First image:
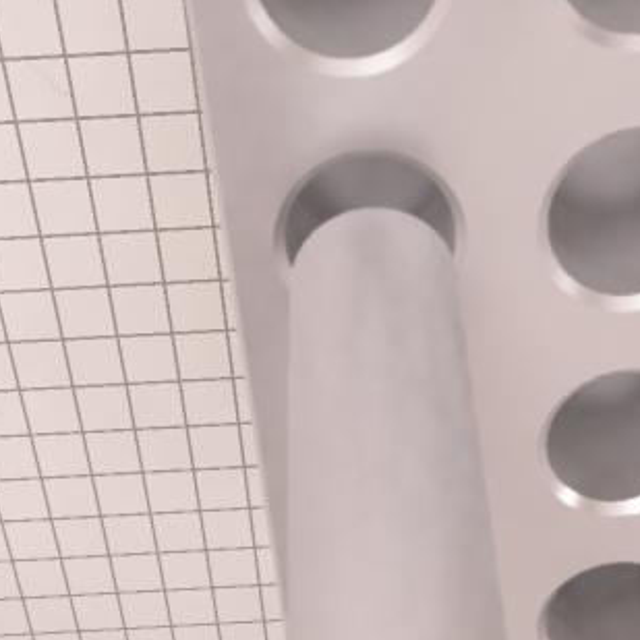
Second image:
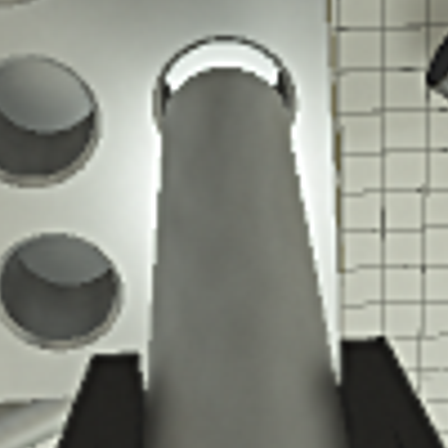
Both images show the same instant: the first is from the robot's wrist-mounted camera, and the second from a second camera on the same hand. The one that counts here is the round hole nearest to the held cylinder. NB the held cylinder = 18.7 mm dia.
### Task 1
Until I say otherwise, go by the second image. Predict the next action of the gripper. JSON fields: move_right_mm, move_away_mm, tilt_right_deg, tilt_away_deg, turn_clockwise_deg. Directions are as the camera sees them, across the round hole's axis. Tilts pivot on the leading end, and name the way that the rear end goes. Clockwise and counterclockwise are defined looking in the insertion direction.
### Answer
{"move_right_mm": 0.1, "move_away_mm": 0.2, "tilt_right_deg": 0, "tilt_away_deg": 0, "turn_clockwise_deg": 0}
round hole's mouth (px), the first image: (370, 245)
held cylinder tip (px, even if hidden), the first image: (373, 278)
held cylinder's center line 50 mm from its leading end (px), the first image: (391, 559)
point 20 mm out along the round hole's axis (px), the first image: (376, 336)
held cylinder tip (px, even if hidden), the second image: (225, 121)
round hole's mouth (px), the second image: (224, 105)
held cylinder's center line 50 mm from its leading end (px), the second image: (234, 276)
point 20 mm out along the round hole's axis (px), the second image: (227, 154)
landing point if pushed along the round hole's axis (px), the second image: (224, 104)
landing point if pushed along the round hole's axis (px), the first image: (371, 246)
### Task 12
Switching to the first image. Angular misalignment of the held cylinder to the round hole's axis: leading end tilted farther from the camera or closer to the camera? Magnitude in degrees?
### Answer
0°
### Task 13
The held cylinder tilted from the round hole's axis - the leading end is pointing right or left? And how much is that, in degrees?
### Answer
0°
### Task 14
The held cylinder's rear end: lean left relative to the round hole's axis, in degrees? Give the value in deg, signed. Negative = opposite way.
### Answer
0
